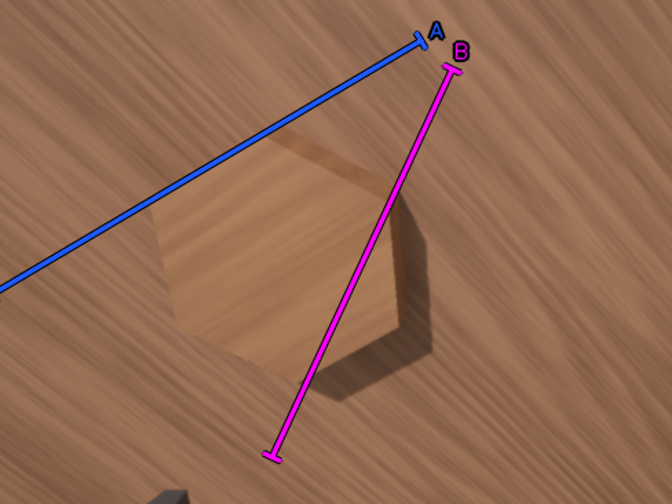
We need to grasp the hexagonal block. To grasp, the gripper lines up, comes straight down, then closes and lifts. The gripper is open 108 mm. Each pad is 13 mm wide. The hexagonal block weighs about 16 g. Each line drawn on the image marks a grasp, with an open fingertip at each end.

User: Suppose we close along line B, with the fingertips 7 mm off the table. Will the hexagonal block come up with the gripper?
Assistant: Yes.
